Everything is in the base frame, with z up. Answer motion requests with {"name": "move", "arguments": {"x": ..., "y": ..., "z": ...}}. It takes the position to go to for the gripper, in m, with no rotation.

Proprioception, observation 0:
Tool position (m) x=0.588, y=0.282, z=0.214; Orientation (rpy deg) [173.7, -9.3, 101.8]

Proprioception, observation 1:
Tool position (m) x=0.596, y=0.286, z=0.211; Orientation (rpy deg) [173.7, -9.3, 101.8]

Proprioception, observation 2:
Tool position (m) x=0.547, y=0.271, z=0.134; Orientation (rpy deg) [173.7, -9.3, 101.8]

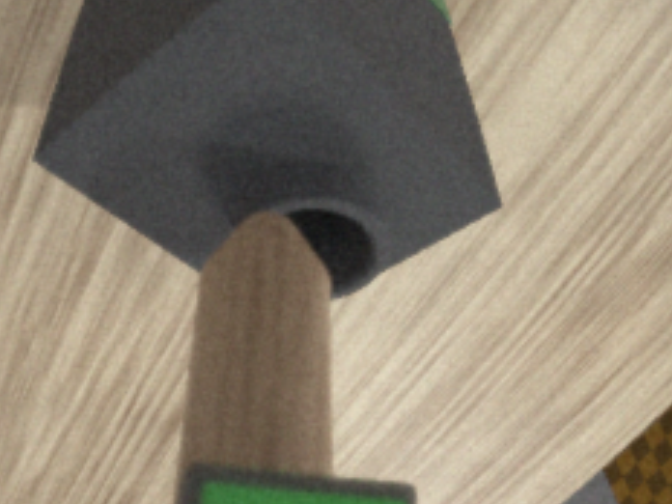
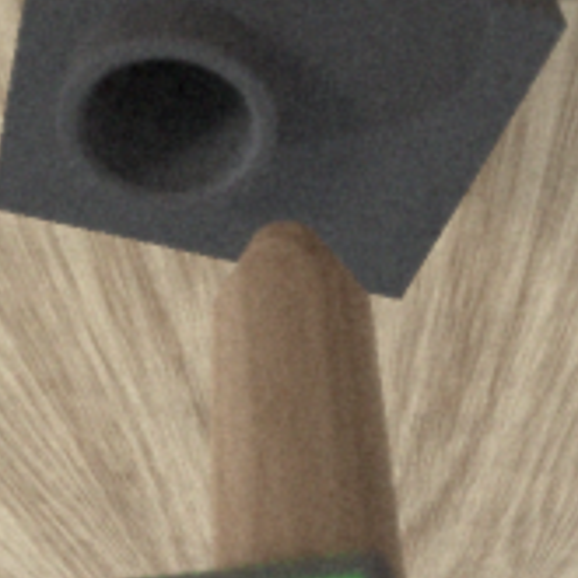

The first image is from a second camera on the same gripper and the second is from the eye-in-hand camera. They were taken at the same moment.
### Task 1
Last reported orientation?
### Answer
[173.7, -9.3, 101.8]
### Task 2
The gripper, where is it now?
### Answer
x=0.547, y=0.271, z=0.134
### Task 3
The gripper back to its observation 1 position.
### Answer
{"name": "move", "arguments": {"x": 0.596, "y": 0.286, "z": 0.211}}
